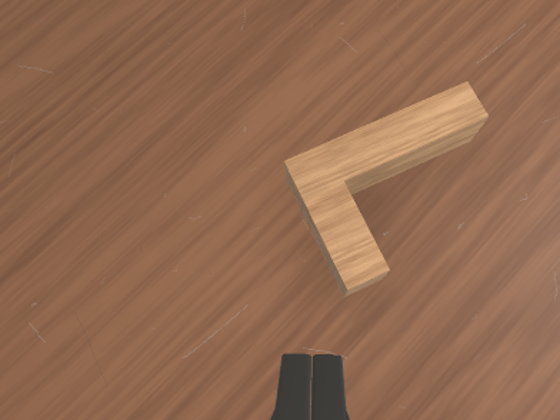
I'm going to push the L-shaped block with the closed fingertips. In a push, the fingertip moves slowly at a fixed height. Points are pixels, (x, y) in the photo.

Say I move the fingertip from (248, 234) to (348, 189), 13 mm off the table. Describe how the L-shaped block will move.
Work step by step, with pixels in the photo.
In the photo, it goes mostly right.
The center of mass is at (371, 178).
The push's line passes through the center of mass.
Pushing right, through the center of mass, slides it with almost no turn.
Answer: It slides along with almost no turn.
